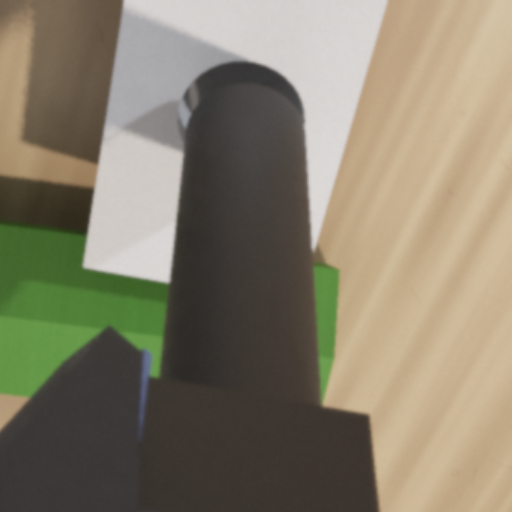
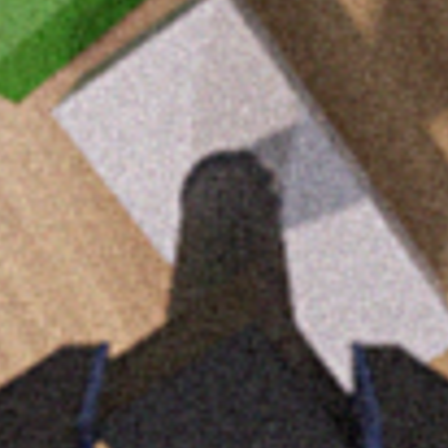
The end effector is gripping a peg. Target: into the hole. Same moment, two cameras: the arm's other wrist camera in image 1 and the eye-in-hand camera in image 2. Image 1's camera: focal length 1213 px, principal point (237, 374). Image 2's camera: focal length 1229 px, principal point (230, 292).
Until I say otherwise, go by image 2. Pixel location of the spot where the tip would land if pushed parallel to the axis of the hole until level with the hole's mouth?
(230, 204)

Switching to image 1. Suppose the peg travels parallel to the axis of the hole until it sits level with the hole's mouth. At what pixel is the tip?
(245, 119)

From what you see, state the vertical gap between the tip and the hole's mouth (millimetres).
6.7 mm

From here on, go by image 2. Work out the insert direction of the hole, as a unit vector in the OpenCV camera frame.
[0.01, -0.34, 0.94]

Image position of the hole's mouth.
(231, 200)

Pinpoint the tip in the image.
(230, 214)

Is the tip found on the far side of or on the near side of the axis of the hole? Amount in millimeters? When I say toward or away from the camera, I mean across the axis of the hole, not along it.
far side, 0.7 mm

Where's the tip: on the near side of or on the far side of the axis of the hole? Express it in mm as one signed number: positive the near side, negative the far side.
-0.7

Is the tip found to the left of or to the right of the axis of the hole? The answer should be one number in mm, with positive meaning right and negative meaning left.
-0.2

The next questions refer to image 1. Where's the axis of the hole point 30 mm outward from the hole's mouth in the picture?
(239, 225)

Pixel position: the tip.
(245, 139)

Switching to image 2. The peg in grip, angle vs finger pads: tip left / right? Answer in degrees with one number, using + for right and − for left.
0

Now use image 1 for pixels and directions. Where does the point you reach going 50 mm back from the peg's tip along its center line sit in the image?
(240, 344)

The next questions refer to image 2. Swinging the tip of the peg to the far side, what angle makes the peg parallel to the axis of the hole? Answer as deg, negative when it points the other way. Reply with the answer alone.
0

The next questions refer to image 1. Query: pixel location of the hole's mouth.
(241, 121)

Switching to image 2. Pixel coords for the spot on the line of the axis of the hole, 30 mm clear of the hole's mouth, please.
(230, 251)

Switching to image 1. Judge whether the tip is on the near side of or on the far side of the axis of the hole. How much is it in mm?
near side, 0.4 mm
